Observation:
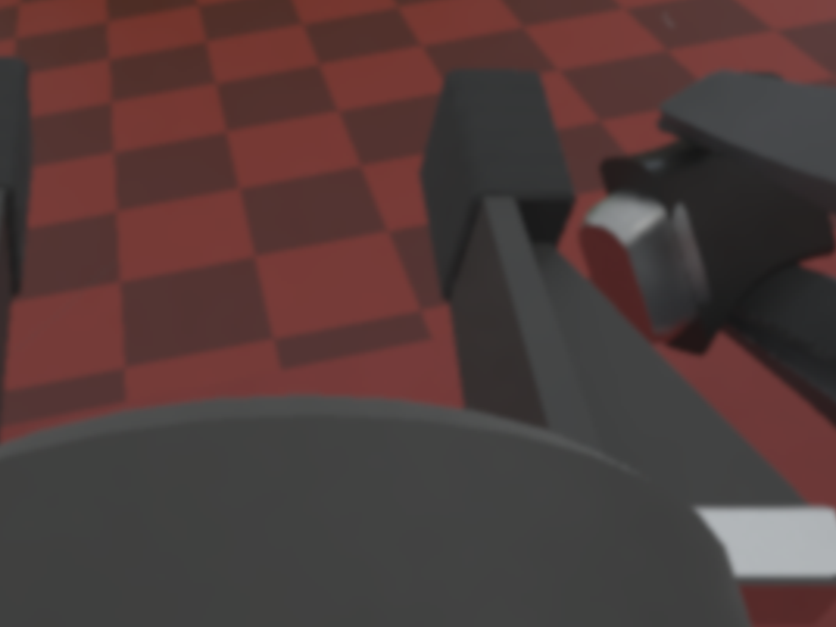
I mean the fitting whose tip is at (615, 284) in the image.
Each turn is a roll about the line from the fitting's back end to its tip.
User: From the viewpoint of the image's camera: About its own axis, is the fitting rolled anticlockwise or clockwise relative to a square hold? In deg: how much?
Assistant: anticlockwise, 16.0°
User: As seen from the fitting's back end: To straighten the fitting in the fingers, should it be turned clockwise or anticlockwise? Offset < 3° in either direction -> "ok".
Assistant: anticlockwise
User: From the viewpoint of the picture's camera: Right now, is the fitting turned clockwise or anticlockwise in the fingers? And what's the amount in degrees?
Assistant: anticlockwise, 16.0°
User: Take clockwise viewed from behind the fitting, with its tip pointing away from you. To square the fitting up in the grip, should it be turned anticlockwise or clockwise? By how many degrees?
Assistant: anticlockwise, 16.0°
